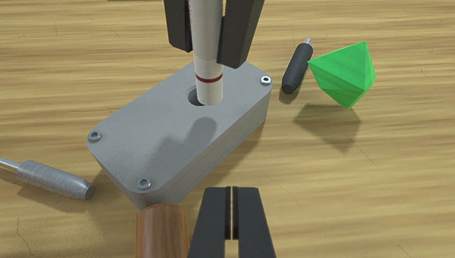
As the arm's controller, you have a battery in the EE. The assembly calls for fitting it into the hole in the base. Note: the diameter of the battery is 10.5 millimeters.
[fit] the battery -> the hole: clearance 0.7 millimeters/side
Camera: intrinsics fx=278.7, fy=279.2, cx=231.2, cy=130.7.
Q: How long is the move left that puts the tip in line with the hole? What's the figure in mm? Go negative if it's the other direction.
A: 4.3
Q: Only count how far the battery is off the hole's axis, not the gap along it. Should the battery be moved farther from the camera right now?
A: Yes
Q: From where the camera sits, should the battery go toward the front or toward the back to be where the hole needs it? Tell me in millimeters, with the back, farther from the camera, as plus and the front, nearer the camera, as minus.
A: +11.8 mm
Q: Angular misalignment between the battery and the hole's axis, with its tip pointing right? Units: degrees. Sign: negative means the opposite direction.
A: 0
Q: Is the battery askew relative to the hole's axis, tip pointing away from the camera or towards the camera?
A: towards
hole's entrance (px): [200, 95]
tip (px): [210, 97]
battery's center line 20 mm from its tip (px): [208, 57]
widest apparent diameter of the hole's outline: 25 px
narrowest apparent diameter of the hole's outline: 18 px
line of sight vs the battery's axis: 46 degrees
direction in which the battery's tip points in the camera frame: [-0.03, 0.64, 0.77]
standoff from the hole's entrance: 10.5 mm
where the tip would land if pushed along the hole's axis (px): [210, 113]
